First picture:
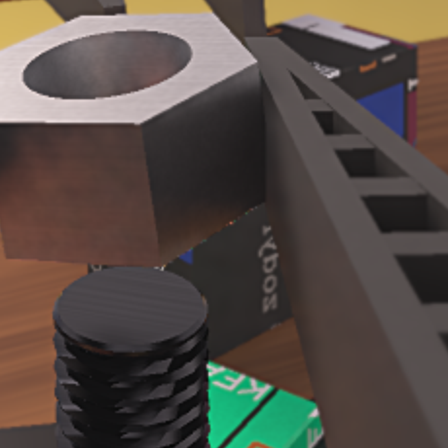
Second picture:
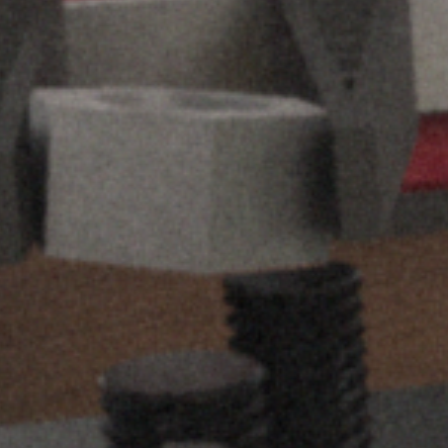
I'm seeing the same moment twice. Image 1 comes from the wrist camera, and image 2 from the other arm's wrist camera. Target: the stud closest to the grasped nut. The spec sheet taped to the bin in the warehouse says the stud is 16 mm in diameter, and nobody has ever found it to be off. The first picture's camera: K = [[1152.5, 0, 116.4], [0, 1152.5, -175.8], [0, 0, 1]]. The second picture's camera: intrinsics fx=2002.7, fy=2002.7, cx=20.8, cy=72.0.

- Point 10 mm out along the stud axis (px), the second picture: (171, 265)
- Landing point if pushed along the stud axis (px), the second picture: (181, 370)
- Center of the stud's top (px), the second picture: (180, 371)
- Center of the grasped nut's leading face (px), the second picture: (172, 248)
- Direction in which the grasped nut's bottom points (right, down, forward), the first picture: [0.14, 0.97, 0.17]
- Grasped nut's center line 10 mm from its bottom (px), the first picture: (112, 97)
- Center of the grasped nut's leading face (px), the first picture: (126, 192)
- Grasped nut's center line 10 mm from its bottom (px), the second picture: (177, 140)
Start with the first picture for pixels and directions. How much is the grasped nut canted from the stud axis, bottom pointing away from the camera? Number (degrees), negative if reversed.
3
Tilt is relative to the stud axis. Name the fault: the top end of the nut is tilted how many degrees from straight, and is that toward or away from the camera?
3 degrees toward the camera
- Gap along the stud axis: 11.6 mm
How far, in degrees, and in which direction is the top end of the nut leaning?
7° to the left
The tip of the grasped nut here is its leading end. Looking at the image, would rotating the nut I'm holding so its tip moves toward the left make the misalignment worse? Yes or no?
No
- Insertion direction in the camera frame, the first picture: [0.02, 0.99, 0.13]
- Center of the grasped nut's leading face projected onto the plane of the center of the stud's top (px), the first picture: (128, 303)
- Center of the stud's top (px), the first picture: (130, 303)
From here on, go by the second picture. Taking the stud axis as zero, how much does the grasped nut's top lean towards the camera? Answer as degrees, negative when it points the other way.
-2
